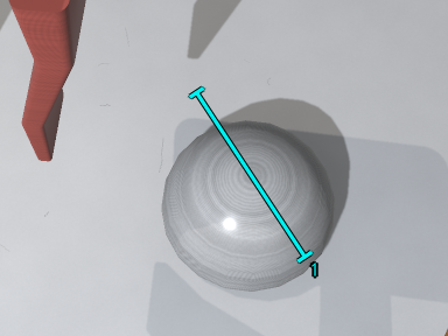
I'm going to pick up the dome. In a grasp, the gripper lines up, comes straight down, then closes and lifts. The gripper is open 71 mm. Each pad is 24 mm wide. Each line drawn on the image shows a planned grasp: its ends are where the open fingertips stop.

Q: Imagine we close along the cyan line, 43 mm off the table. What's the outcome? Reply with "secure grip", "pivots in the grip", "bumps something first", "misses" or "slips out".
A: misses
